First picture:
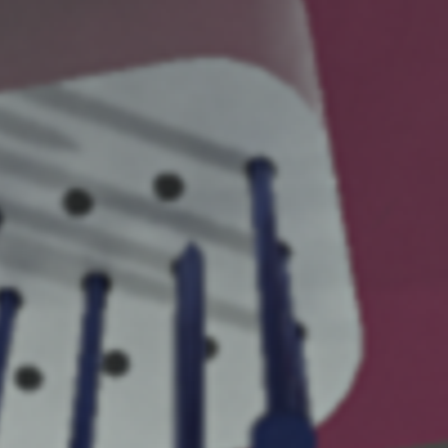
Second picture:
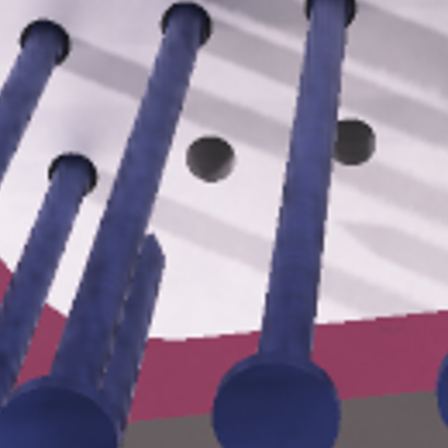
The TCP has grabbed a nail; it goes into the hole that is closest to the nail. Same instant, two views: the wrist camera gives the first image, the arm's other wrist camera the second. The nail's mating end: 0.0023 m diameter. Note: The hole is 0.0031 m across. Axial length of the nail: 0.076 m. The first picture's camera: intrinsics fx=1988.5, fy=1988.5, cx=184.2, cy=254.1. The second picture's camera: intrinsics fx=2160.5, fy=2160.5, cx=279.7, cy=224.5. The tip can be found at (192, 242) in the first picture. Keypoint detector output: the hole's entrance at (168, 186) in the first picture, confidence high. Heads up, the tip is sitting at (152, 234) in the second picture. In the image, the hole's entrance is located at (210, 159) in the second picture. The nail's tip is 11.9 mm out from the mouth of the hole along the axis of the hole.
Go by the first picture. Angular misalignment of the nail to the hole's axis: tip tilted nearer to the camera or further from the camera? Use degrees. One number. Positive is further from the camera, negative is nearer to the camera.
0
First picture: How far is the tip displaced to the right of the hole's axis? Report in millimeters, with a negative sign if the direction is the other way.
2.2
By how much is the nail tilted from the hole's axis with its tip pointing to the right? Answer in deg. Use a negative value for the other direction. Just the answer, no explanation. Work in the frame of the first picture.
0
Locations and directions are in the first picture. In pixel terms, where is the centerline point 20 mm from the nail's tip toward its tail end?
(190, 346)
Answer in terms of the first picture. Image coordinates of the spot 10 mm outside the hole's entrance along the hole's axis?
(167, 231)
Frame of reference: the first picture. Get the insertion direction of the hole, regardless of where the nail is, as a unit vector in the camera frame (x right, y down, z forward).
[0.00, -0.43, 0.90]
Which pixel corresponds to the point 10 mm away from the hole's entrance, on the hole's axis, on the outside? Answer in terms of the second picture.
(194, 225)
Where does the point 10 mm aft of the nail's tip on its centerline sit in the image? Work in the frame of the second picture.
(131, 315)
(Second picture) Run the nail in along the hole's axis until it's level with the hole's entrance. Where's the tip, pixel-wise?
(175, 154)
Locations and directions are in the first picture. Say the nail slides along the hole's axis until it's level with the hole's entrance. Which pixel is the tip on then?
(192, 188)
